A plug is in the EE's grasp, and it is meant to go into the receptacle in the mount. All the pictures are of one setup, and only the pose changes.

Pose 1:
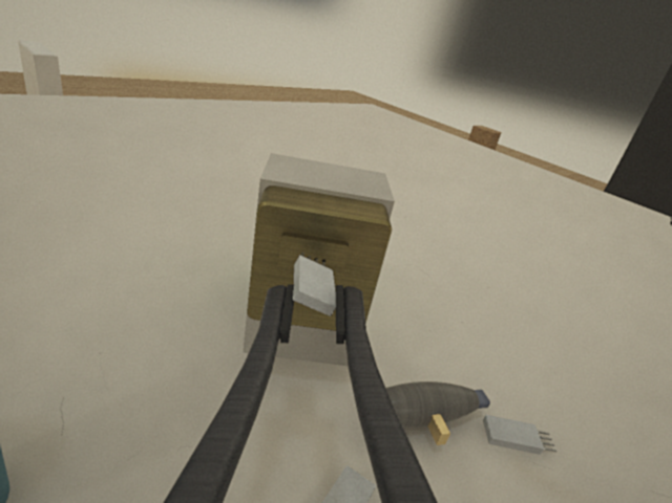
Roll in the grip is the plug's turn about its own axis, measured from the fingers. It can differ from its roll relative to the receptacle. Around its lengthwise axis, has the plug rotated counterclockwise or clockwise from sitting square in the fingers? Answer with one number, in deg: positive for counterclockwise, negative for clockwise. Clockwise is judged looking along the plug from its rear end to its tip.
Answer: -28

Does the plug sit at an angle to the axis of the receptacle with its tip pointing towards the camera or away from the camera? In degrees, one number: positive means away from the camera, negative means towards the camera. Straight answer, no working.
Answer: +5

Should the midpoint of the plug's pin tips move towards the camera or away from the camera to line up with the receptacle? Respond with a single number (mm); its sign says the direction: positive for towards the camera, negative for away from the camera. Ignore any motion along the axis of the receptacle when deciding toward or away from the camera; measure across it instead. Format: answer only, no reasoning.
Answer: -2

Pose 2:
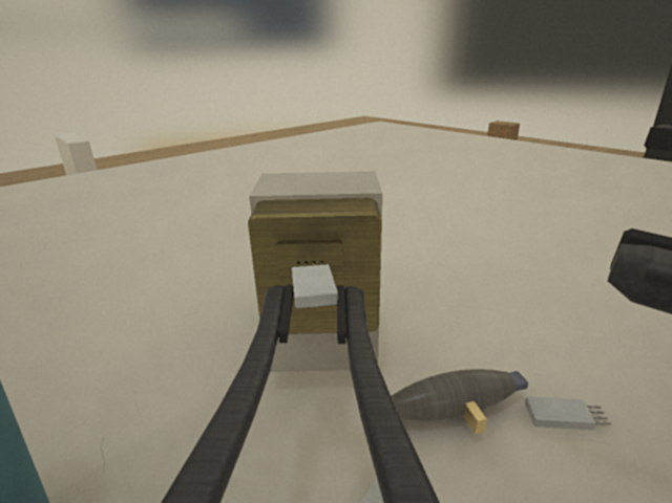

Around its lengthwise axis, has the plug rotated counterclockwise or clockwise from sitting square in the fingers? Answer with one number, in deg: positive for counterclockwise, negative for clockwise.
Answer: +3

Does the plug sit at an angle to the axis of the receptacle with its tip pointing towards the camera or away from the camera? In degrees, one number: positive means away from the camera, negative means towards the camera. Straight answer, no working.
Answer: +8

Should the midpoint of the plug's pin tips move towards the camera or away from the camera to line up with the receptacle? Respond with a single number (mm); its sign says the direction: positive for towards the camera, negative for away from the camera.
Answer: -1

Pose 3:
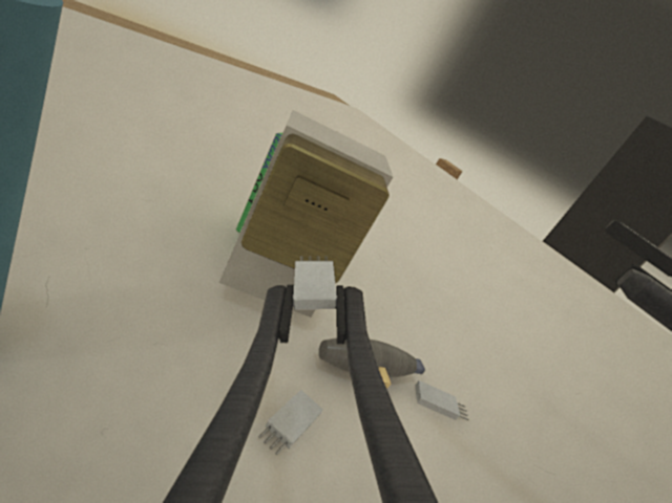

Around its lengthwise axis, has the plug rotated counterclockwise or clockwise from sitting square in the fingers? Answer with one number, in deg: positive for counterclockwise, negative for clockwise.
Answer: 0

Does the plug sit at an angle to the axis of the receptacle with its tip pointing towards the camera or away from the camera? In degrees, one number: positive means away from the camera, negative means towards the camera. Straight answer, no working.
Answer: +3

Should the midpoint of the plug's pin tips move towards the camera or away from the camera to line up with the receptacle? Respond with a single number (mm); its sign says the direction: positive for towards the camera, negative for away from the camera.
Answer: +6

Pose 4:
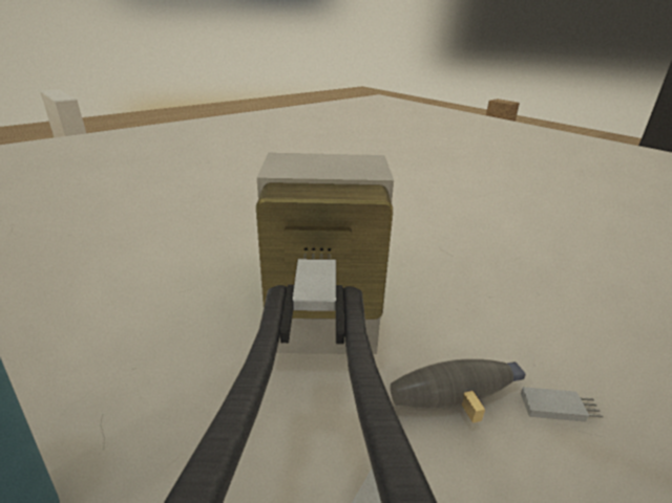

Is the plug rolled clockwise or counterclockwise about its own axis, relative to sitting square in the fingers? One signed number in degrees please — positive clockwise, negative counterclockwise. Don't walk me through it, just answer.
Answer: 0

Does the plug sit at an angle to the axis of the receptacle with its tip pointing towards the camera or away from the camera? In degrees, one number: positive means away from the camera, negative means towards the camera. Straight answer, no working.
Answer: 0

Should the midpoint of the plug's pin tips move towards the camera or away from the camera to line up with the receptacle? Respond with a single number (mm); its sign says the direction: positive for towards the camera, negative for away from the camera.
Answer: 0

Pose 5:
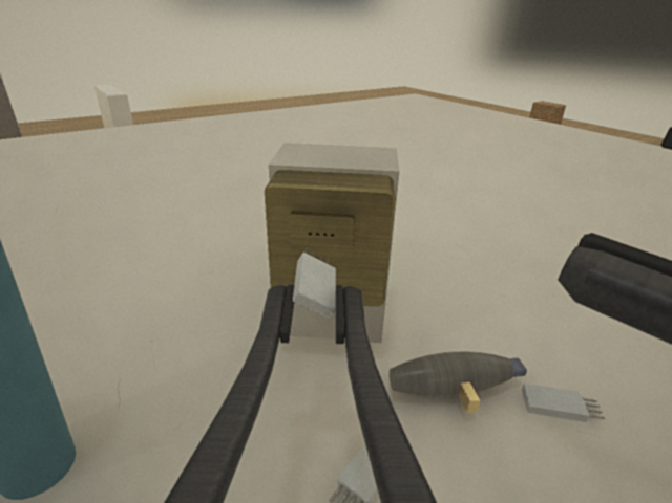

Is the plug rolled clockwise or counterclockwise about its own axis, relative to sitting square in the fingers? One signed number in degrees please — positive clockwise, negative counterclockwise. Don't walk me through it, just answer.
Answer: +29

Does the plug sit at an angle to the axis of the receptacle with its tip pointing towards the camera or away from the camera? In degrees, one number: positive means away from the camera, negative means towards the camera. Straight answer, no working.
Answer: +1

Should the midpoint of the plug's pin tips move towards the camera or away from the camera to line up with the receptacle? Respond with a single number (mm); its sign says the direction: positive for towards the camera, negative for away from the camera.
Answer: +1

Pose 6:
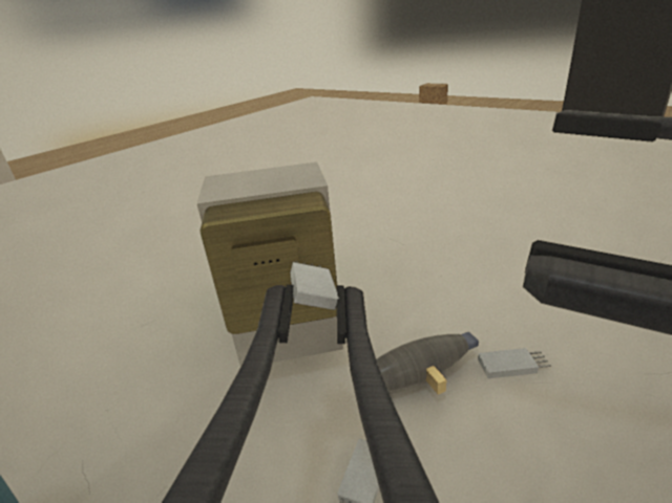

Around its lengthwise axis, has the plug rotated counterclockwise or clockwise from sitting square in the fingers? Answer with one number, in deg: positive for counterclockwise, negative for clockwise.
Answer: -14

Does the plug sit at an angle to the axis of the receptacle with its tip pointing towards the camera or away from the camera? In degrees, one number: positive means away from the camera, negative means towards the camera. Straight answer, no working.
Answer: +9

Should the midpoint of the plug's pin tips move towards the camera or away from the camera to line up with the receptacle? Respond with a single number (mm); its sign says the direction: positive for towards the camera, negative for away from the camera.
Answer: -3

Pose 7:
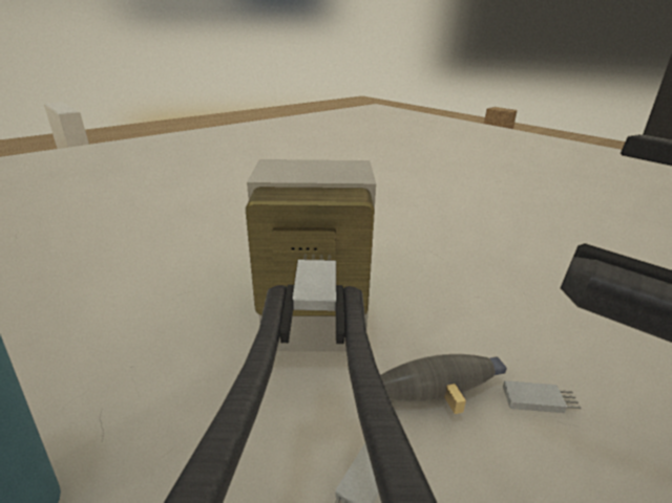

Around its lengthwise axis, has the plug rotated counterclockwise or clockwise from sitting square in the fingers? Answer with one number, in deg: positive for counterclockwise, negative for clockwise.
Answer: -1

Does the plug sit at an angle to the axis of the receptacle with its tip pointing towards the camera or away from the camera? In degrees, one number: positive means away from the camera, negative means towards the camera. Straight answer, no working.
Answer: 0

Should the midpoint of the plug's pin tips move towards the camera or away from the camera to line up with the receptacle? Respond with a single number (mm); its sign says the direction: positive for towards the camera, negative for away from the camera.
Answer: -4

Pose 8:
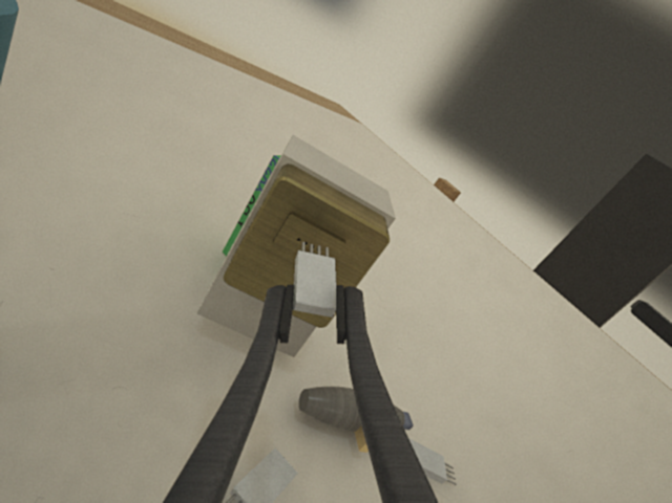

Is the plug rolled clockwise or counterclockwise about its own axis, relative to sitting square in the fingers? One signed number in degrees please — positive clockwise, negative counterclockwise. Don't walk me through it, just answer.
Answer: +17

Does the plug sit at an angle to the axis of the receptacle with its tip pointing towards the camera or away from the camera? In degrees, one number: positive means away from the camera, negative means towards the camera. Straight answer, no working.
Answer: -11

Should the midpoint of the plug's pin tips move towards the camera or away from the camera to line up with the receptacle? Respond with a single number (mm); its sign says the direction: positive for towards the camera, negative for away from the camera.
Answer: -5
